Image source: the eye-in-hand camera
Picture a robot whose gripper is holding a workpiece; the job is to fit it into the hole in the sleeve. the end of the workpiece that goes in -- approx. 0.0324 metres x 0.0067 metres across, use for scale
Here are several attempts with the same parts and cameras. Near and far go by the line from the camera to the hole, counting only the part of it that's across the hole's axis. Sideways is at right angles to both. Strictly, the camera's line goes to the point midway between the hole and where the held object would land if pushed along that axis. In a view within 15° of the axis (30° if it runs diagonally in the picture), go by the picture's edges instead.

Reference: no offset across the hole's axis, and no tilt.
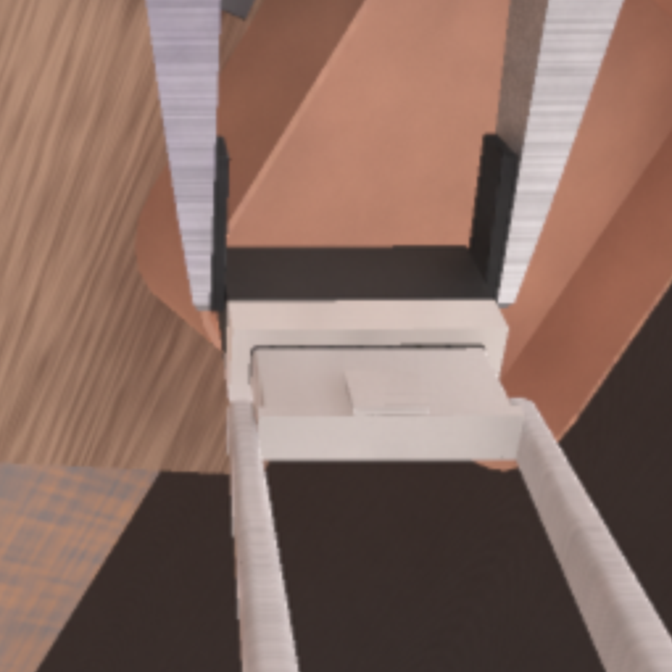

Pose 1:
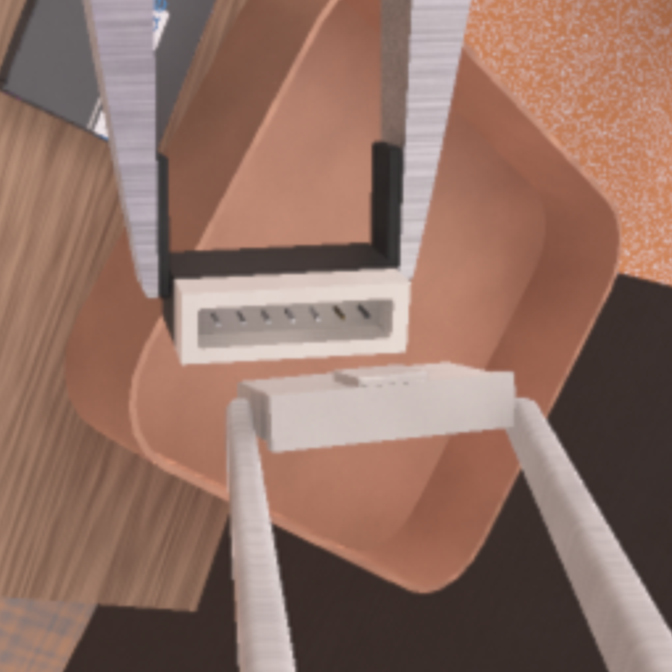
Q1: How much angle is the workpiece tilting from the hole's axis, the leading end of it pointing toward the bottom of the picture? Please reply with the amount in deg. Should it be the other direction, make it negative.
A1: 15

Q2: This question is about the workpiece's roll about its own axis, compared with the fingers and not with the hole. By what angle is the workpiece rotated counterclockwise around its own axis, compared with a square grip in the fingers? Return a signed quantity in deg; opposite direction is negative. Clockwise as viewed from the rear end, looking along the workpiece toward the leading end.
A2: 3

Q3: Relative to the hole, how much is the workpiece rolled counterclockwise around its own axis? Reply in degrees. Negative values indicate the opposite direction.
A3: 0

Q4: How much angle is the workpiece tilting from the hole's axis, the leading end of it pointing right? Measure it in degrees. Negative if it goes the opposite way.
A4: -7

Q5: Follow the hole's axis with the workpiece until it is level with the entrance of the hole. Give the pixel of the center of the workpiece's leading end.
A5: (295, 323)

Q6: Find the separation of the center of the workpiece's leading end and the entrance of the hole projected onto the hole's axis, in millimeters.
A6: 29.5 mm

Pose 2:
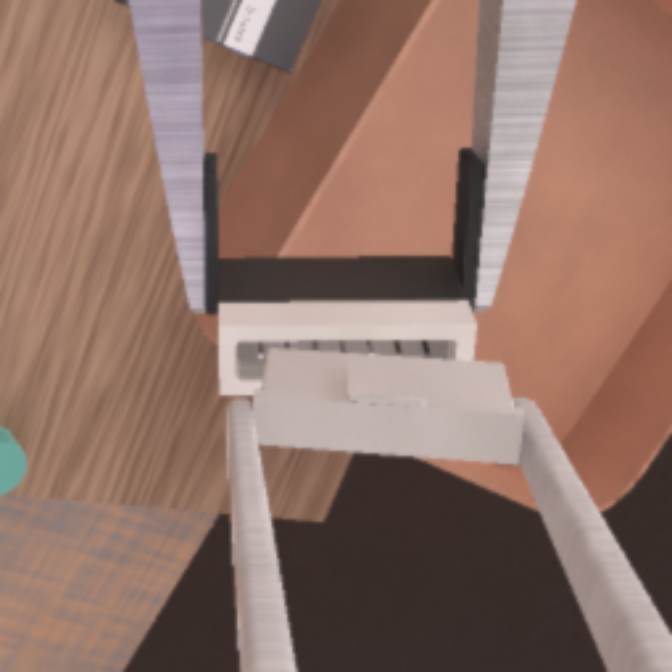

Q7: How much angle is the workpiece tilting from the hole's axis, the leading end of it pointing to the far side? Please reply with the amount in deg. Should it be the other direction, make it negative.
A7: 7

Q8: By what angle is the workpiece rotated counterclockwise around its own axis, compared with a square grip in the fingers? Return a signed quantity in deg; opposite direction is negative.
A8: 0

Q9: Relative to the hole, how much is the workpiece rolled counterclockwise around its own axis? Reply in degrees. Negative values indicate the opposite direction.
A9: -1

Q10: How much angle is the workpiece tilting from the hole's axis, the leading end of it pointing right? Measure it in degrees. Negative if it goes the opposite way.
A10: 4

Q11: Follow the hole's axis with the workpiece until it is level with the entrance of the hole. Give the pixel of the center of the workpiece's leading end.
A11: (372, 334)

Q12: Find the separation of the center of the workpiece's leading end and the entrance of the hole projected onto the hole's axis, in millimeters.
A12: 11.9 mm

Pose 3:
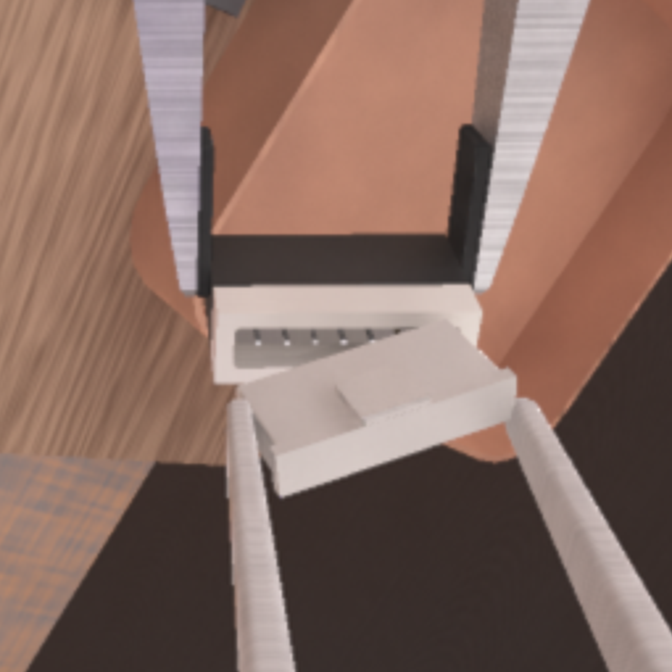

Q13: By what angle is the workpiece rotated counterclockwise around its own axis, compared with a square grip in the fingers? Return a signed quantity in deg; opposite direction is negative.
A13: 9

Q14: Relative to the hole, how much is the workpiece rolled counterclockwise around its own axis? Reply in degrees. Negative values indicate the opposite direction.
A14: 9

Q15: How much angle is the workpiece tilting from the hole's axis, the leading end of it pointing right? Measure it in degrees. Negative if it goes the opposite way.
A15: -16

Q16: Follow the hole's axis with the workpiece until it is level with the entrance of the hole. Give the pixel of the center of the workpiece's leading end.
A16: (335, 339)

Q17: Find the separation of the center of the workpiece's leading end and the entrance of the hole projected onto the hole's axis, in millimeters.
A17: 7.6 mm

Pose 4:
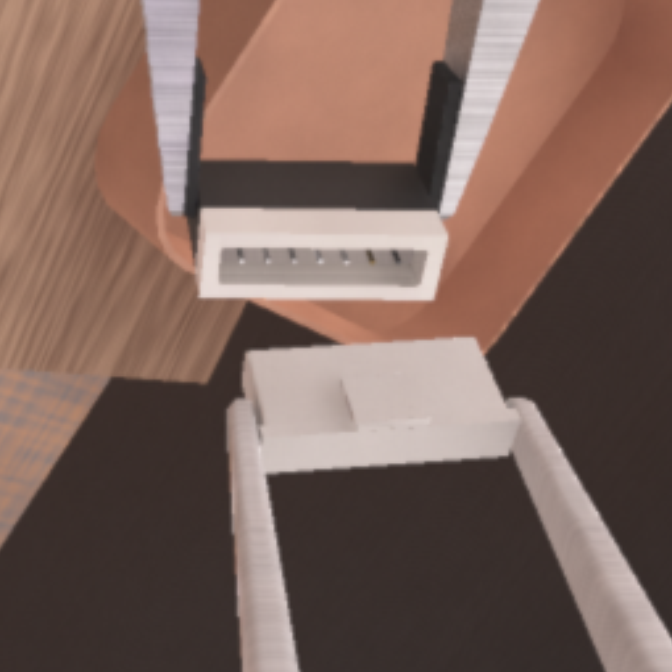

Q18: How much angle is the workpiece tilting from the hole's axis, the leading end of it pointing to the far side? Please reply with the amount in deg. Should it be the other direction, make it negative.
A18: -9

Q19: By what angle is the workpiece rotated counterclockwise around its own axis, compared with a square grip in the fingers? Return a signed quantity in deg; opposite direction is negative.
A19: -1

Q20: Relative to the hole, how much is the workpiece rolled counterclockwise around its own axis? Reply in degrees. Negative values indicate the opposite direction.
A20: 2

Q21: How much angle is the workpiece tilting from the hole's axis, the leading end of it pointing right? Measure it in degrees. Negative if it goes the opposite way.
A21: -1

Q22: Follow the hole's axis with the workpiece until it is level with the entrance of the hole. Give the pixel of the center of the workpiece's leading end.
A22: (324, 255)

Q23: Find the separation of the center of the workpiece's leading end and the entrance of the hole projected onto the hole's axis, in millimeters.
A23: 26.2 mm

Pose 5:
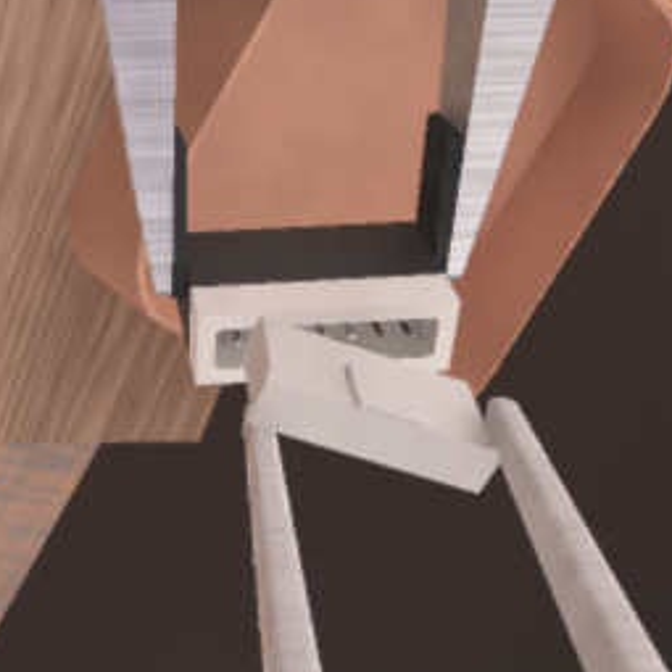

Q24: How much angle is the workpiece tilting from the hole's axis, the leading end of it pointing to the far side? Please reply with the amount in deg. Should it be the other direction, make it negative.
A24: 4

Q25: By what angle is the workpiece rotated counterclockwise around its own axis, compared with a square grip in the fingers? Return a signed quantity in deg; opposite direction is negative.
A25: -21

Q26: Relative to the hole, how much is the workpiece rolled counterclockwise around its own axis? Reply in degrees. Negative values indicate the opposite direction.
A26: -21

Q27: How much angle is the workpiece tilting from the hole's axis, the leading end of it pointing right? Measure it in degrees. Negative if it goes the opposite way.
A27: 4

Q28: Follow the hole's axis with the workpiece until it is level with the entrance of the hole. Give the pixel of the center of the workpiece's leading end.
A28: (343, 338)

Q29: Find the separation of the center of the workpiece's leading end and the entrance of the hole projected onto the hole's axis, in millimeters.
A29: 7.1 mm

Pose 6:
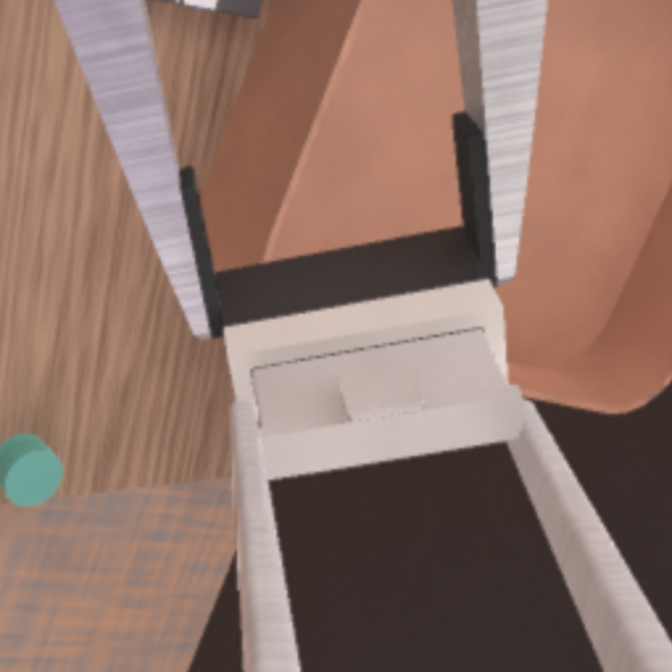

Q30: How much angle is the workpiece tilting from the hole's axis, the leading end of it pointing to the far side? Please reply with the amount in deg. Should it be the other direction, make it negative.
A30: 0

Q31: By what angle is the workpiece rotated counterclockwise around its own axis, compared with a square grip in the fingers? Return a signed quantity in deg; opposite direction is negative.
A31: 12

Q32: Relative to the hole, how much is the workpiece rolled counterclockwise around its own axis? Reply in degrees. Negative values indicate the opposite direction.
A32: 0

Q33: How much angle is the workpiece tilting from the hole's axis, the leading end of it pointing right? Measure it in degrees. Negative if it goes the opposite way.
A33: 0

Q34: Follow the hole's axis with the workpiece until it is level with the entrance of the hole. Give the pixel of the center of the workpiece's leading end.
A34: (367, 366)

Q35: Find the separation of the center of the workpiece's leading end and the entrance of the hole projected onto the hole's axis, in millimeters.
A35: 0.2 mm

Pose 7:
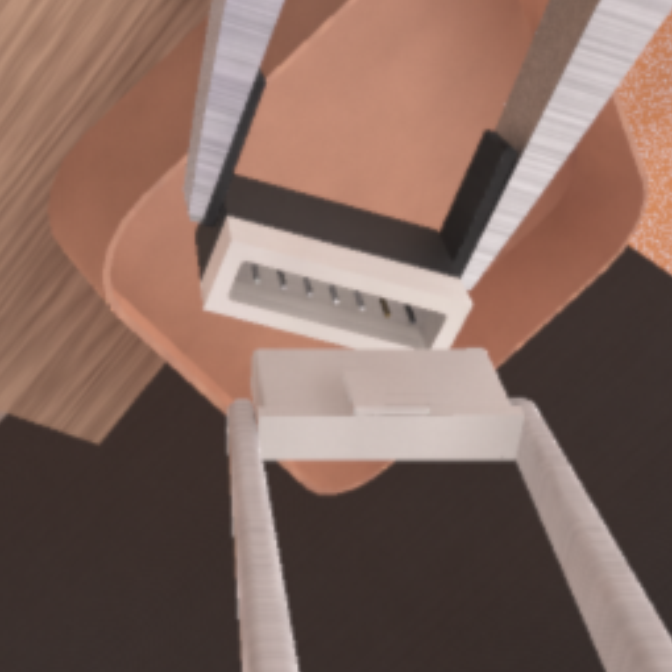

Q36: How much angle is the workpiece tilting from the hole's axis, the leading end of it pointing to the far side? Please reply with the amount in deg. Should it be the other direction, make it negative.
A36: 0

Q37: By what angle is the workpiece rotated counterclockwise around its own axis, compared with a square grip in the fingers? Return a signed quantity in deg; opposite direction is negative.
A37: 0

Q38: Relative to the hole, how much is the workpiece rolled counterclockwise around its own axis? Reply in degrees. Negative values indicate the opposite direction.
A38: 17

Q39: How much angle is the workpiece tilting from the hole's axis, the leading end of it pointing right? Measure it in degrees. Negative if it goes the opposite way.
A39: 0

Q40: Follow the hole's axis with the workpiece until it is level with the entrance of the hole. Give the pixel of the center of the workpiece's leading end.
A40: (351, 318)

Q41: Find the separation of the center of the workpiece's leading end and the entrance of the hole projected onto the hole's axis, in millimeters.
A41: 12.9 mm
